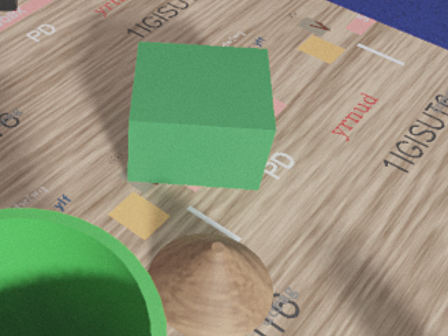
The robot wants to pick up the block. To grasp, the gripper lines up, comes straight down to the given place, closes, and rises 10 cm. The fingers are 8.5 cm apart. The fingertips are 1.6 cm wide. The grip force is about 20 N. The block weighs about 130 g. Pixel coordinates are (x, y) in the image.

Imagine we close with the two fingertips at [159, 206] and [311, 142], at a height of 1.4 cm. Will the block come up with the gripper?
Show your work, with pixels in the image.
Way in: clear.
The fingers overlap it by 2.5 cm from their tips.
They meet a corner or a slope.
That's too steep for friction to hold.
Answer: No
